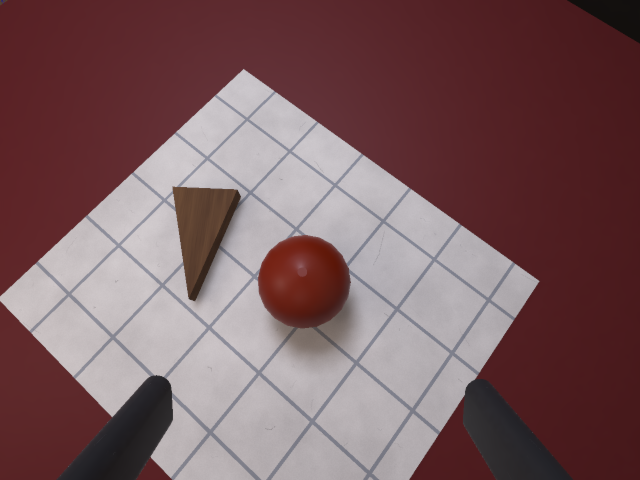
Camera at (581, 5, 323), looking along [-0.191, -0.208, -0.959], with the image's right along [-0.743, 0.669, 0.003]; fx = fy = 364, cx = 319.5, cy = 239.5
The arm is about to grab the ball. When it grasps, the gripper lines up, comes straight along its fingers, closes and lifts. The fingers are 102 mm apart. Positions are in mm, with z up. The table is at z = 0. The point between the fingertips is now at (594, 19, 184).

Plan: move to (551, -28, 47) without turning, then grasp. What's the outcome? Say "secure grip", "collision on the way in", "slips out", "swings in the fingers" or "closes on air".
secure grip

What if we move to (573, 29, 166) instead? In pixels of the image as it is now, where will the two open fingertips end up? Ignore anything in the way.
(246, 376) and (498, 379)

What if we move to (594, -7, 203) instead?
(103, 343) and (424, 347)

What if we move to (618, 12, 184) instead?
(104, 435) and (400, 439)

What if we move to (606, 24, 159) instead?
(181, 422) and (430, 425)

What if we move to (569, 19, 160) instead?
(242, 351) and (479, 353)

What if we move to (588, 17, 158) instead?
(206, 378) and (446, 381)

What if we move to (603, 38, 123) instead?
(227, 427) and (432, 430)
